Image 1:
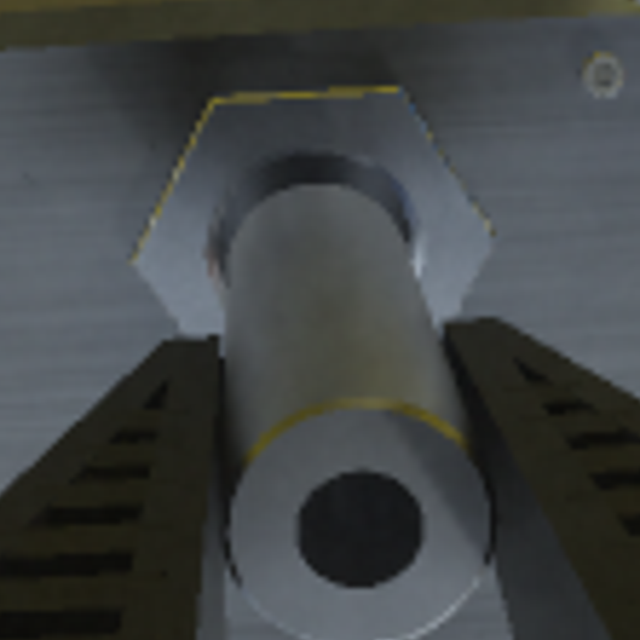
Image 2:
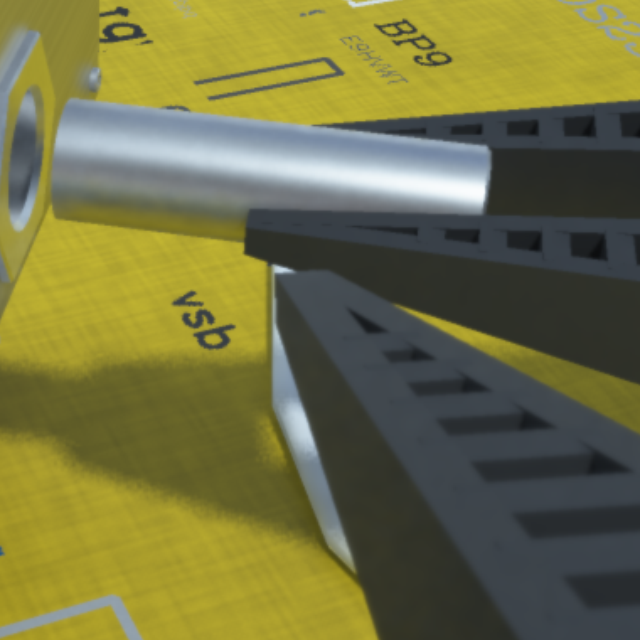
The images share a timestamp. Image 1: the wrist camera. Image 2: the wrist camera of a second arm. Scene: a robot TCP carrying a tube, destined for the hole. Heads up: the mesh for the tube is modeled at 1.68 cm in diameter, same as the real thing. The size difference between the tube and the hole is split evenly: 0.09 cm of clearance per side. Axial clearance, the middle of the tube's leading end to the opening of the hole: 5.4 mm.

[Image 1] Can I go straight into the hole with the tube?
Yes. It's lined up and straight, so guide it straight in.
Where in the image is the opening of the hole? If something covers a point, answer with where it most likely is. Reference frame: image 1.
(315, 250)
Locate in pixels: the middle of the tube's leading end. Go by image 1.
(318, 272)
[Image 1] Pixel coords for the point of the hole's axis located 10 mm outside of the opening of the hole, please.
(319, 280)
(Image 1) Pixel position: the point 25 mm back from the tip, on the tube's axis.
(332, 361)
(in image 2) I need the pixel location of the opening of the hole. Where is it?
(27, 157)
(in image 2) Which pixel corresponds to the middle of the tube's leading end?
(65, 158)
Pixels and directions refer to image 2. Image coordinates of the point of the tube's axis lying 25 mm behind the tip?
(245, 180)
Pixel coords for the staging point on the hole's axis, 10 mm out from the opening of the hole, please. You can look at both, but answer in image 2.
(97, 166)
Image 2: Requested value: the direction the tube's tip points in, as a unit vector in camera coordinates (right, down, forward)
[-0.98, -0.12, 0.15]
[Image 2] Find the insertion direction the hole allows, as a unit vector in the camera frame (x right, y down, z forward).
[-0.98, -0.12, 0.15]
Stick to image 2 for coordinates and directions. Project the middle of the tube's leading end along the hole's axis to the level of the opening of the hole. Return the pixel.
(26, 154)
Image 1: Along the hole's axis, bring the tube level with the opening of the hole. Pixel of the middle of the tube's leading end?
(315, 257)
